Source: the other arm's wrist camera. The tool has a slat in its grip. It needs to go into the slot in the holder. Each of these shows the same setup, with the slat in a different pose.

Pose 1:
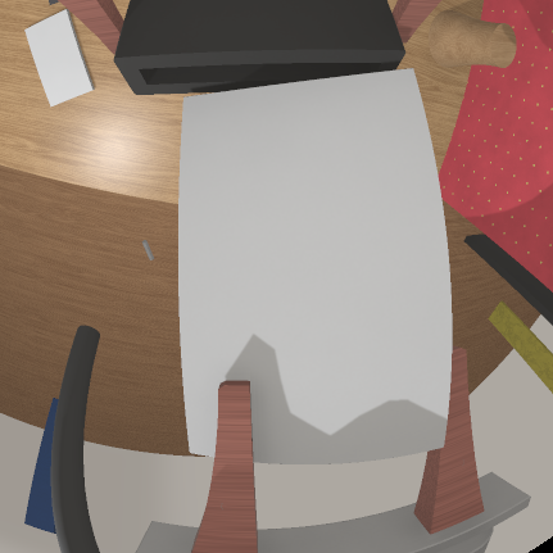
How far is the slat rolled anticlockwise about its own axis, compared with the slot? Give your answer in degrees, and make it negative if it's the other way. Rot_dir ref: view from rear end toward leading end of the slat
12

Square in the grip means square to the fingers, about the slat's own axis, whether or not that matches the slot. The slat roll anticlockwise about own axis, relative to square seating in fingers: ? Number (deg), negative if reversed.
12

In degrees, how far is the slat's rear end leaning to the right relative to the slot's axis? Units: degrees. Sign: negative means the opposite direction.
0

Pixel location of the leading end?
(297, 87)

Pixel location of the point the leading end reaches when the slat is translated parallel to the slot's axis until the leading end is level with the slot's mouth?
(296, 78)

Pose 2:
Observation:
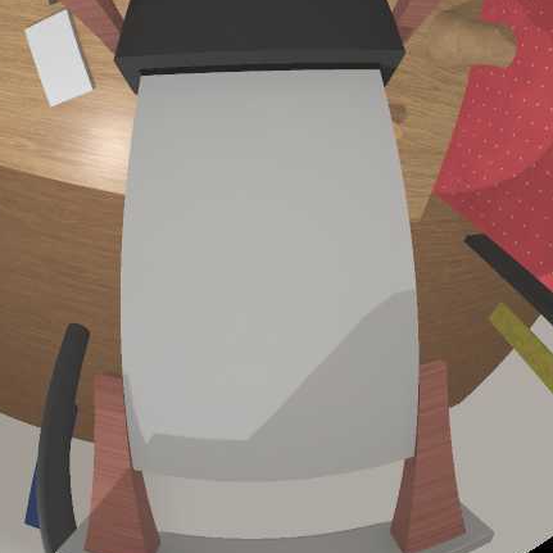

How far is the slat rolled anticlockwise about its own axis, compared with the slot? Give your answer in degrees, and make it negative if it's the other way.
0

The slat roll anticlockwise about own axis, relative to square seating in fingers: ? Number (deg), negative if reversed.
0

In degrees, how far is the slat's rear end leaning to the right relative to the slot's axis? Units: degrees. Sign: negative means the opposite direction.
0

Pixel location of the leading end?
(261, 77)

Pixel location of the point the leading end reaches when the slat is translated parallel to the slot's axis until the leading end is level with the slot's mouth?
(260, 72)

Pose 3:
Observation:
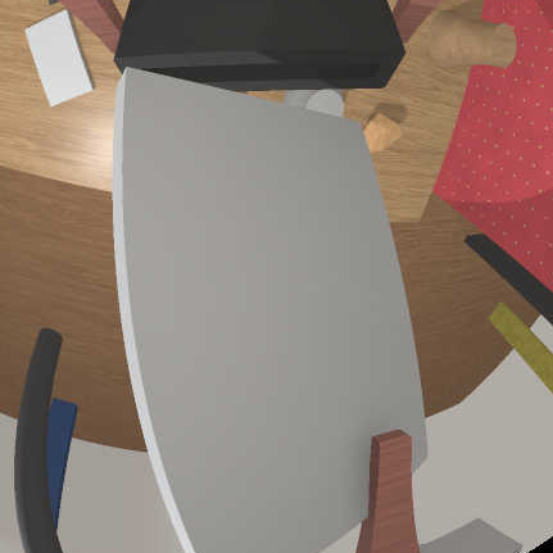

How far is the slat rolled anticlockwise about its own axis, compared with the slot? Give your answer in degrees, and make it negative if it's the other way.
-37

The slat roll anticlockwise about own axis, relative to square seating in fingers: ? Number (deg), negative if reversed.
-31

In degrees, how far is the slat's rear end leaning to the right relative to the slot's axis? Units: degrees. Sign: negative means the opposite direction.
7

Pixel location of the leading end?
(264, 107)

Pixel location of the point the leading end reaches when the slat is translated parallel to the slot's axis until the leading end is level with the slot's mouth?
(261, 53)

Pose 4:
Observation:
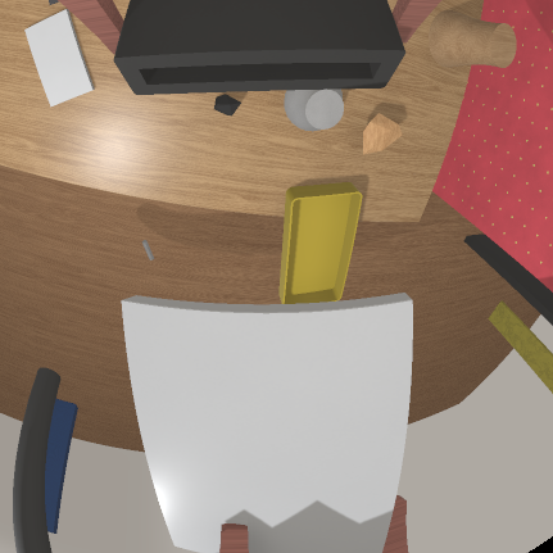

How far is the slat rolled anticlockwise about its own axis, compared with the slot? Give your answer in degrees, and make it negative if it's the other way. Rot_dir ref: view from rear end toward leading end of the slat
12

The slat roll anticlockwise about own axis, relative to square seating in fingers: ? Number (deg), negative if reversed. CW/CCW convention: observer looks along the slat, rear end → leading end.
18

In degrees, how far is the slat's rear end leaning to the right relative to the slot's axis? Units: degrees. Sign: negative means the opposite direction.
1

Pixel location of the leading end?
(256, 308)

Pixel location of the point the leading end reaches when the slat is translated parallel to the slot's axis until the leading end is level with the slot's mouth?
(250, 72)

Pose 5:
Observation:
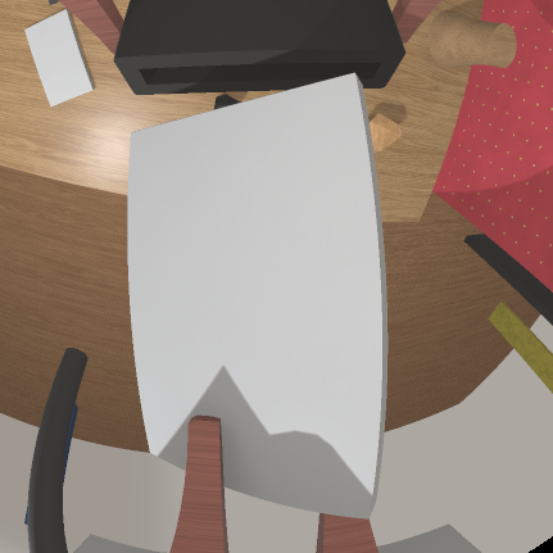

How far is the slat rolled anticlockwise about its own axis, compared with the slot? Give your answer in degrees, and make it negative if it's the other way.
30

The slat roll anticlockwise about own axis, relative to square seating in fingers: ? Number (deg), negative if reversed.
29

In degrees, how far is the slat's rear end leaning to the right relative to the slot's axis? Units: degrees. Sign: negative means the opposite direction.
1

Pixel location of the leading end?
(227, 111)

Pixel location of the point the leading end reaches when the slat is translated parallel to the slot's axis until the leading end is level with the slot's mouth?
(227, 66)

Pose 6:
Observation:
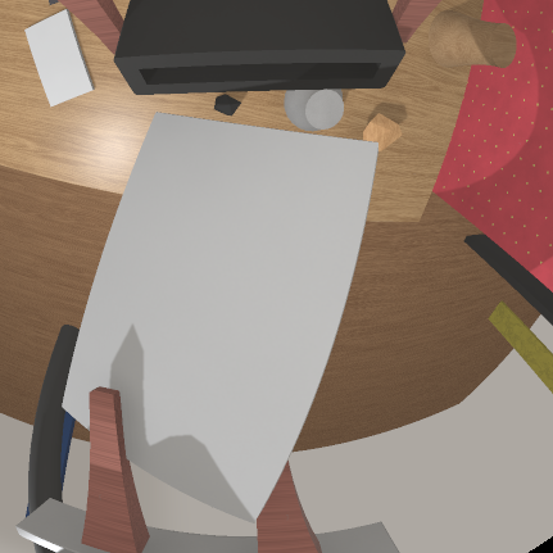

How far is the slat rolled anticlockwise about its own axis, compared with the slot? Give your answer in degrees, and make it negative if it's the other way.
18

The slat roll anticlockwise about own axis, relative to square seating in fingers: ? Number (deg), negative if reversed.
19

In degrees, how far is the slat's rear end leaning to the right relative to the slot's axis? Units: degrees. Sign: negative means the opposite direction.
-18

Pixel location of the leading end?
(254, 130)

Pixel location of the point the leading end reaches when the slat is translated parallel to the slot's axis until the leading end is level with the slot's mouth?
(253, 84)

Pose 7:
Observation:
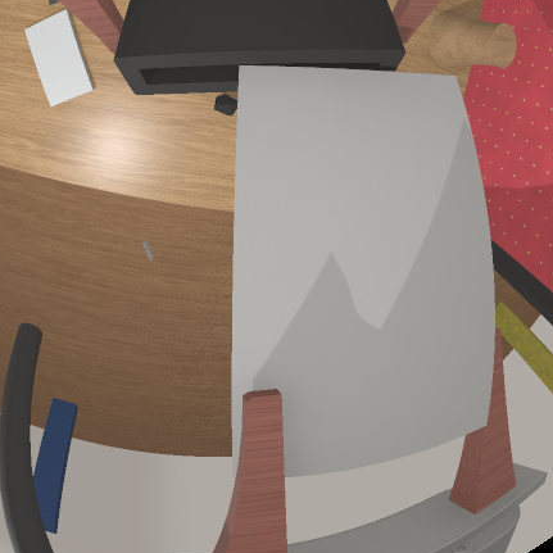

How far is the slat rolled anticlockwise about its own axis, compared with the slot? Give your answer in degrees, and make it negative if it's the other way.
-2

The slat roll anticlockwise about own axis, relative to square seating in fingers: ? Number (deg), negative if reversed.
9

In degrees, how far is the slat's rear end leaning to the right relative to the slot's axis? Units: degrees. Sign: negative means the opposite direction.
-2

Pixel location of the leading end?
(356, 75)

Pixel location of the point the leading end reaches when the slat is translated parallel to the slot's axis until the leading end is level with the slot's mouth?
(355, 71)

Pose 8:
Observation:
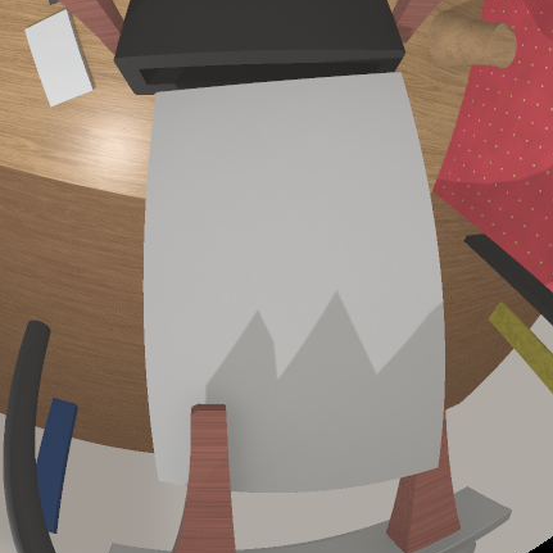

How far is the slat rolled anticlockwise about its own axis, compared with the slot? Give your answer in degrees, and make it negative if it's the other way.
6

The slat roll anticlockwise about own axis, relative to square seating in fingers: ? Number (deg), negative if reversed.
14

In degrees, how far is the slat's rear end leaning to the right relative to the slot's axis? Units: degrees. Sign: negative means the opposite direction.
0

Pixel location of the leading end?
(278, 87)

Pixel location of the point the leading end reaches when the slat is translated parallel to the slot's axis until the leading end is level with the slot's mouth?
(277, 69)
